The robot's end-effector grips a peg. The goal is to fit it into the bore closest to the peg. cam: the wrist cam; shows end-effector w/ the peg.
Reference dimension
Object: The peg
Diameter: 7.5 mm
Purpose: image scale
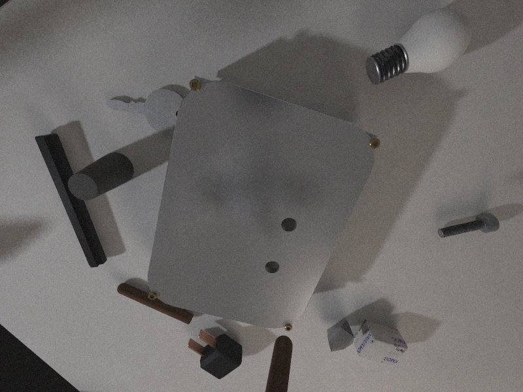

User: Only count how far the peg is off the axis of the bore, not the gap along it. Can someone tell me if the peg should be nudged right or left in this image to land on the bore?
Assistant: It should be nudged left.
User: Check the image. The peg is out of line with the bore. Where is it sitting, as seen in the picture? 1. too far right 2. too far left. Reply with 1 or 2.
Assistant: 1
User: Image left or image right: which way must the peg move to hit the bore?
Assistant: Image left
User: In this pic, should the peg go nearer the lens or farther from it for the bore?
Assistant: Nearer
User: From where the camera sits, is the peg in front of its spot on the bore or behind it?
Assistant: behind
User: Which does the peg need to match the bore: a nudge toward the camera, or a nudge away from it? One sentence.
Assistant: It needs a nudge toward the camera.
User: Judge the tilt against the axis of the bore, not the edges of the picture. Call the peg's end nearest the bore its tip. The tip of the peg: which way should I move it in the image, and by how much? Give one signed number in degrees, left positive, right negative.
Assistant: 13°
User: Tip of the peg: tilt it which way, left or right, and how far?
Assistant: 13° to the left
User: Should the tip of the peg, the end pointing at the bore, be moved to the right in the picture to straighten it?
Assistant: No
